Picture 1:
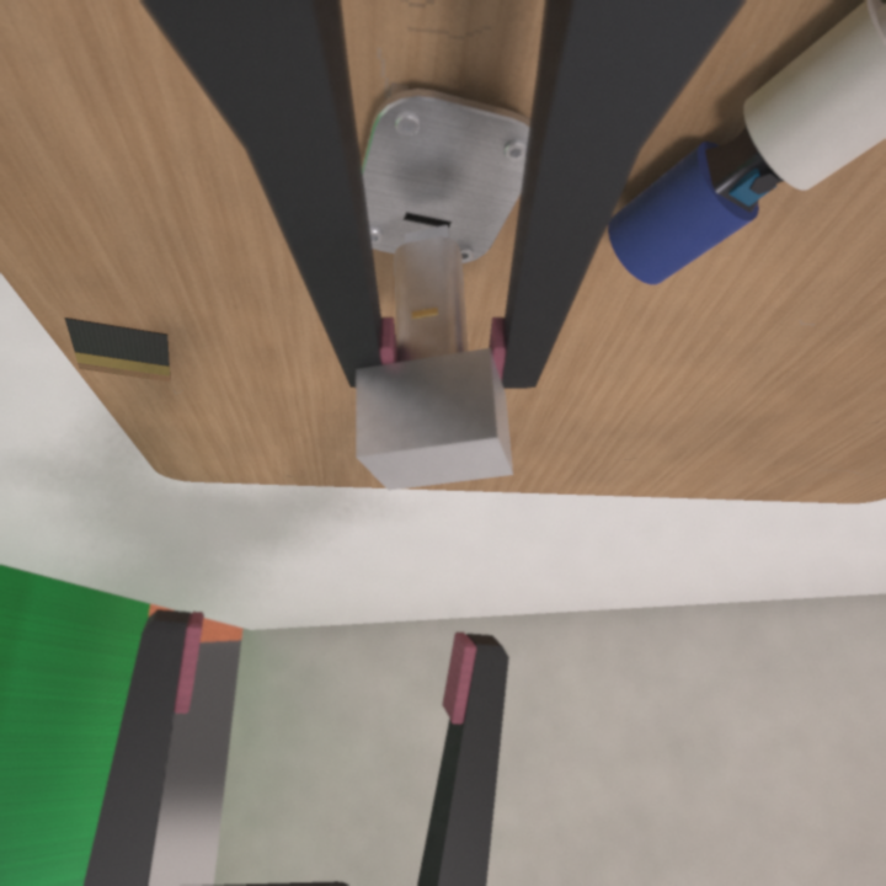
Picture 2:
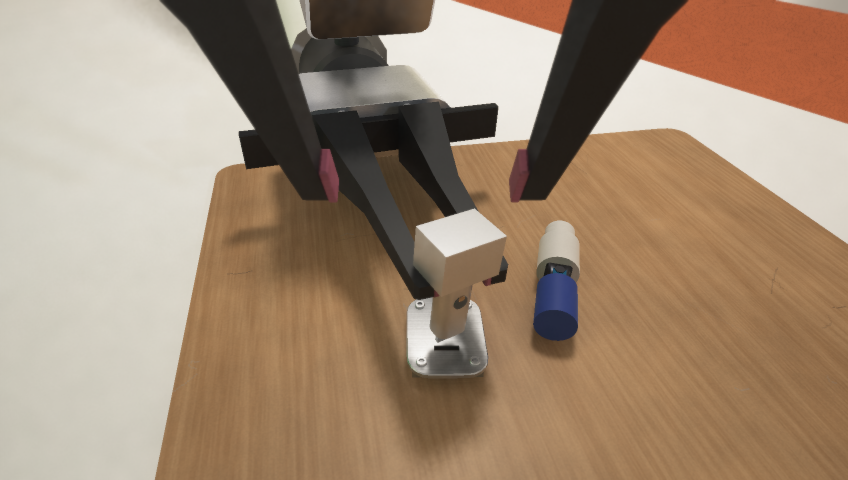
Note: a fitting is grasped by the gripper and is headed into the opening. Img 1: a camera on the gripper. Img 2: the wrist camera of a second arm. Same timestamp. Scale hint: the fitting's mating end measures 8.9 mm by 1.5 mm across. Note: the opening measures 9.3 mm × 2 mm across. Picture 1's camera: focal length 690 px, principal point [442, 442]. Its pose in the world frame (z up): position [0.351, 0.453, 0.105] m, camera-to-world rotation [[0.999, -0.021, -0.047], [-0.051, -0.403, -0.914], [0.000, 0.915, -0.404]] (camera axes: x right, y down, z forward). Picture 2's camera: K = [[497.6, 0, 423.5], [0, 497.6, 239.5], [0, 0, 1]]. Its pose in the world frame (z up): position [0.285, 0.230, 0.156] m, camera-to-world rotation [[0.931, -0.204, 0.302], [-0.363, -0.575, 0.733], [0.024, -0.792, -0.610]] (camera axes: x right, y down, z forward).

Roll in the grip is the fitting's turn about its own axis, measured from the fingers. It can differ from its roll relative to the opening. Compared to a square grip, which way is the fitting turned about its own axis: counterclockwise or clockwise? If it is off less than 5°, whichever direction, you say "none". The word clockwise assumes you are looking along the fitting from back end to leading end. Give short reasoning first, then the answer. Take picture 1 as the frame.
Across its leading end, its midline runs from [406, 235] to [447, 227]
Square in the fingers, that would run from [406, 232] to [448, 230]
So it's rolled about 13° counterclockwise
Answer: Counterclockwise

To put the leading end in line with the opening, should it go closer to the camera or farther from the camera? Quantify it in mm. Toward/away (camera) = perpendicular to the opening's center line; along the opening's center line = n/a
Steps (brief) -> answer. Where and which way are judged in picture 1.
Picture 1: leading end at [427, 231], opening at [427, 220]
Picture 2: leading end at [445, 337], opening at [446, 348]
Let g be the gap along the axis, d the offset away from picture 1's camera, and s the offset to the right in picture 1
s ≈ -0.1 mm
In picture 1 it looks 2.1 mm out along the axis: 0.75 g + 0.66 d = 2.1
In picture 2 it looks 3.8 mm out along the axis: 0.65 g - 0.71 d + 0.29 s = 3.8
Solving: g = 4.2 mm, d = -1.6 mm
Answer: Farther, 1.6 mm

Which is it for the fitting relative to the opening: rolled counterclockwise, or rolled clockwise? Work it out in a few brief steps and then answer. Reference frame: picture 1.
Across its leading end, its midline runs from [406, 235] to [447, 227]
Matched to the opening, that would run from [406, 228] to [447, 234]
So it's rolled about 30° counterclockwise
Answer: Counterclockwise

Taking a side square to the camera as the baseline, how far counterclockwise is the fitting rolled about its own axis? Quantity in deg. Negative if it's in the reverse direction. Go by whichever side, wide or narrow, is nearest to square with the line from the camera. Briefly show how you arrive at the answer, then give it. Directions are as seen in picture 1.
Across its leading end, its midline runs from [406, 235] to [447, 227]
Square to the camera, that would run from [406, 232] to [448, 230]
So it's rolled about 13° counterclockwise
Answer: 13

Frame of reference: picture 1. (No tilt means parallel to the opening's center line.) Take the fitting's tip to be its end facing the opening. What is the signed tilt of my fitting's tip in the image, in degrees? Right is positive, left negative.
-3°
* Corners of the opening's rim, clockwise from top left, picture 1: [406, 212], [450, 222], [447, 228], [404, 219]
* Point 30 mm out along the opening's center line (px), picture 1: [426, 346]
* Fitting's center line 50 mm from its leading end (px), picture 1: [438, 463]
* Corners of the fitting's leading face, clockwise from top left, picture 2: [435, 340], [453, 332], [455, 335], [437, 343]
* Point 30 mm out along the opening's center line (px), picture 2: [451, 291]
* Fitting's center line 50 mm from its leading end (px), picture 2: [461, 232]
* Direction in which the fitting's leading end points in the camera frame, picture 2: [-0.07, 0.79, 0.60]
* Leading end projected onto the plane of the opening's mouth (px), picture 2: [445, 345]
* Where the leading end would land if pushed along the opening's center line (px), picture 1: [427, 215]

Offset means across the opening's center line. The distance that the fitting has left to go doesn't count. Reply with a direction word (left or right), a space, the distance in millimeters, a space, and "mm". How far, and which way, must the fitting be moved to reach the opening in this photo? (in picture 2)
right 0.7 mm

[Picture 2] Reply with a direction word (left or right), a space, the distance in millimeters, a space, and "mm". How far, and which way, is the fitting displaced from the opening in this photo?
left 0.7 mm
